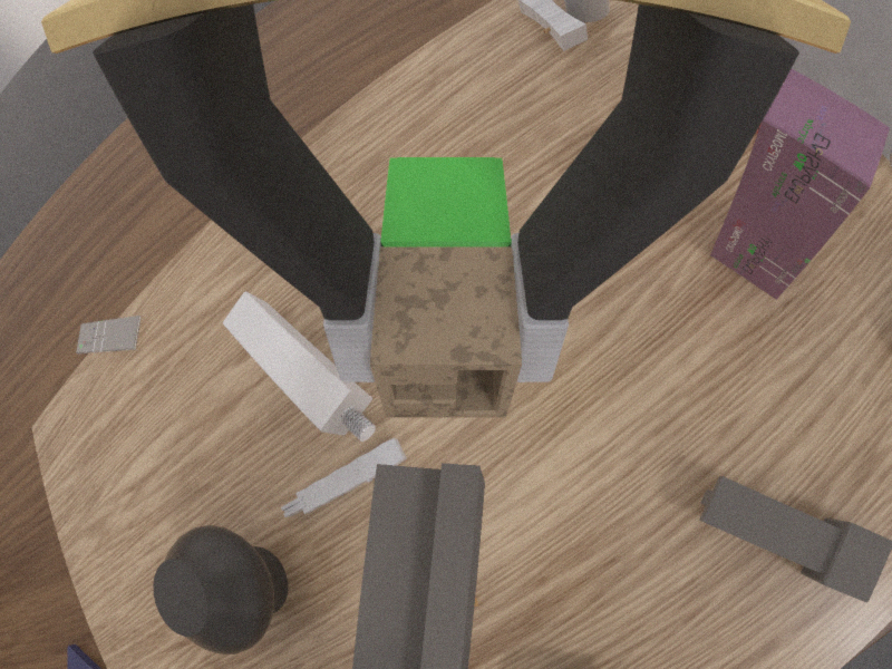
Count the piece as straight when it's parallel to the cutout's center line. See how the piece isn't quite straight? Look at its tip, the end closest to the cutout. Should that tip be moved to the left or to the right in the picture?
Left
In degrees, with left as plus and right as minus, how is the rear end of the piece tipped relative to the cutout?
+5°
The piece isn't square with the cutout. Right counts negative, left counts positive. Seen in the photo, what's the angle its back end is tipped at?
5°
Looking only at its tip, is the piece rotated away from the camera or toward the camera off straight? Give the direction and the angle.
Toward the camera, 5°
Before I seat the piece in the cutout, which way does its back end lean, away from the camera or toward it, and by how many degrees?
Away from the camera, by 5 degrees.
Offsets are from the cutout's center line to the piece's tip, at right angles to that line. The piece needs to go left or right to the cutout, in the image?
Right
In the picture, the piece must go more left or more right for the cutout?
More right
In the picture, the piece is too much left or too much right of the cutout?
Too much left
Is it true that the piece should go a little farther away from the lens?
Yes
